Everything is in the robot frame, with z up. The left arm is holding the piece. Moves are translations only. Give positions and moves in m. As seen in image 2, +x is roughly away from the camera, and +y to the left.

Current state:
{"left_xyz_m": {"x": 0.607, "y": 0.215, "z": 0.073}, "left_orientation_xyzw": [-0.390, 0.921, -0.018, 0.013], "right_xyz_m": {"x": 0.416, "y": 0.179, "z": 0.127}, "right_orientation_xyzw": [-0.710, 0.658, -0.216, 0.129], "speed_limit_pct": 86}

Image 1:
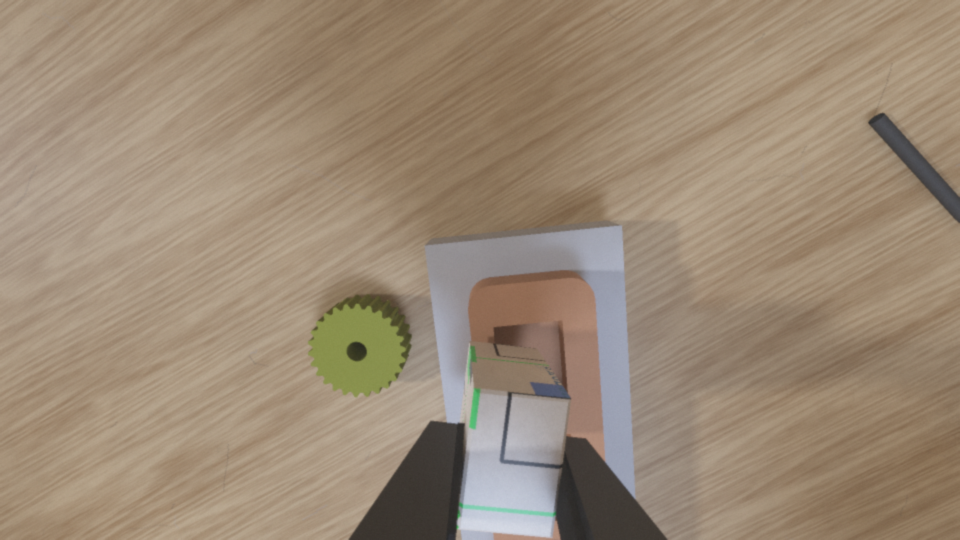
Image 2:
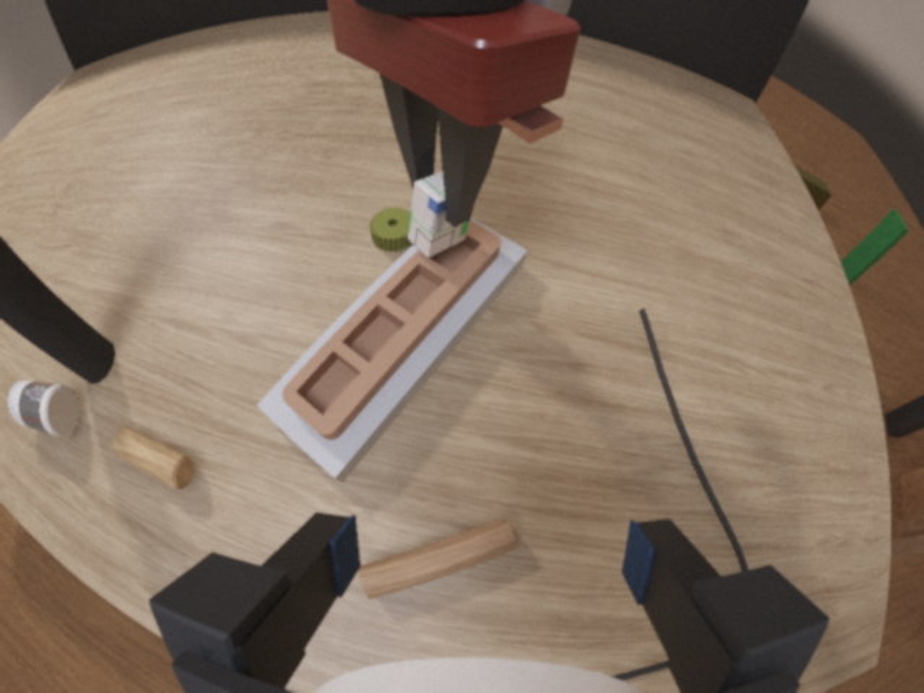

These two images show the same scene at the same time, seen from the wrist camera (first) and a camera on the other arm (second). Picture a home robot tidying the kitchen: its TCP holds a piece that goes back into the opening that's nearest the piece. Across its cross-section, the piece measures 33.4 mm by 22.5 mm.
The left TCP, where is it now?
{"x": 0.607, "y": 0.215, "z": 0.073}
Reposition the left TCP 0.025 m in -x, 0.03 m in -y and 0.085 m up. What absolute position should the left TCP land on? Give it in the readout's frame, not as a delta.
{"x": 0.582, "y": 0.185, "z": 0.158}
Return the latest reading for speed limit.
86%
